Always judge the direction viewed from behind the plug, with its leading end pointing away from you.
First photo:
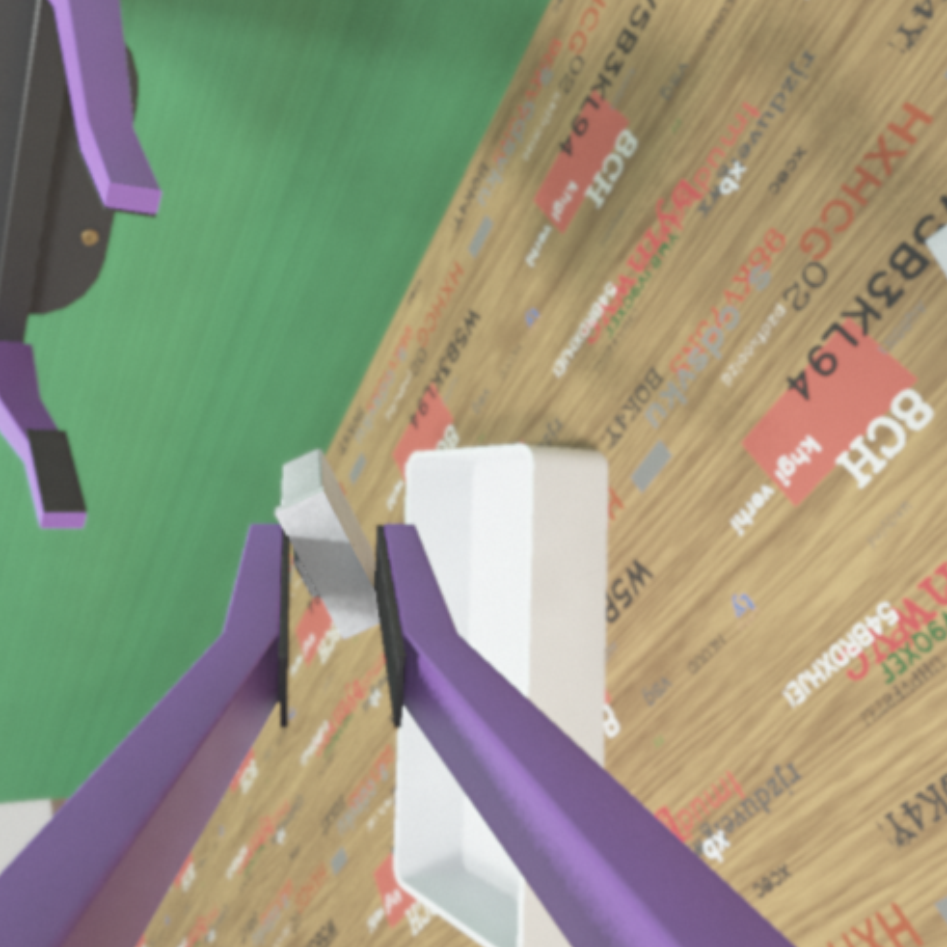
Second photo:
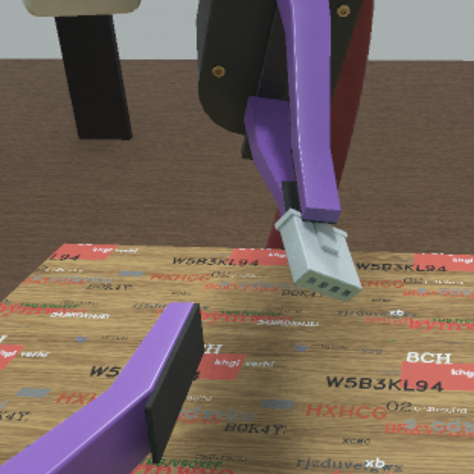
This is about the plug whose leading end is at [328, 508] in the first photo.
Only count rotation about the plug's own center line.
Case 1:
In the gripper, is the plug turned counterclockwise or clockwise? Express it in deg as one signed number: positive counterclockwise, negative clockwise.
26

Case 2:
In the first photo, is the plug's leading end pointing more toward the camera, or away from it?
away

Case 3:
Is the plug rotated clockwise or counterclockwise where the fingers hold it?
counterclockwise
